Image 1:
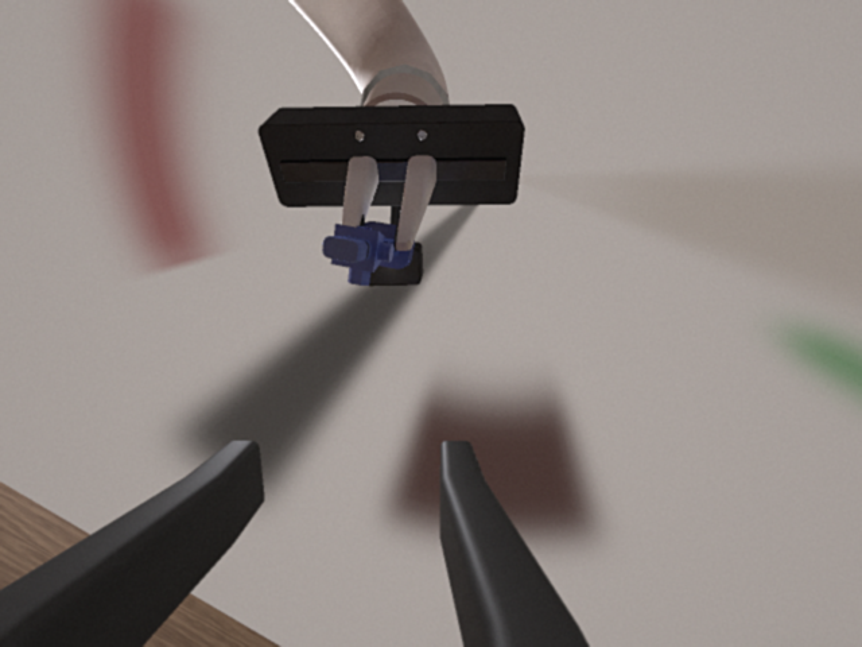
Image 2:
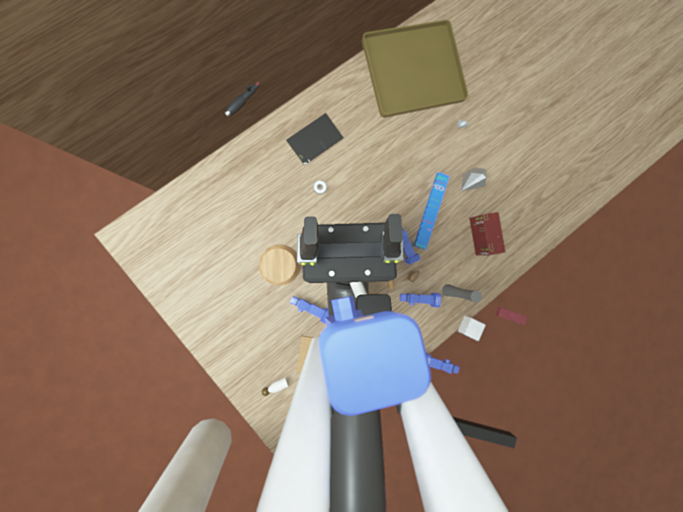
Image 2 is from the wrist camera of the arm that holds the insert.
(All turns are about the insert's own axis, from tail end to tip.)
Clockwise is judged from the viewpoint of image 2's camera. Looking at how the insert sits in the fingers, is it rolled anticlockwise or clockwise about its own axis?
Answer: anticlockwise

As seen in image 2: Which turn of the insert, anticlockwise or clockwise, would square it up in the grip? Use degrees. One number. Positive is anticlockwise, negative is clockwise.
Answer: -11

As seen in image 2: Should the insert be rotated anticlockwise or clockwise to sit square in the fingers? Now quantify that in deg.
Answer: 11° clockwise

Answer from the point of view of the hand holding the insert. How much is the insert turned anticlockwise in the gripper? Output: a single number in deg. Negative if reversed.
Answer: 11
